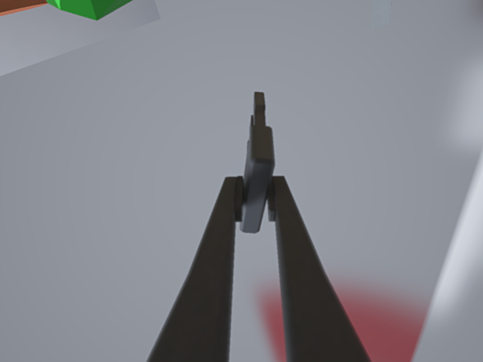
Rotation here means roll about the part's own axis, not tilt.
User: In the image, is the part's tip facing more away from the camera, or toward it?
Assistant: away
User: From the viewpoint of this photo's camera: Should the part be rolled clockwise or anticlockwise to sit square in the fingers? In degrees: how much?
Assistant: anticlockwise, 8 deg
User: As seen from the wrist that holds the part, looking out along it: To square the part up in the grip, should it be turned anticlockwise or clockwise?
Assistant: anticlockwise
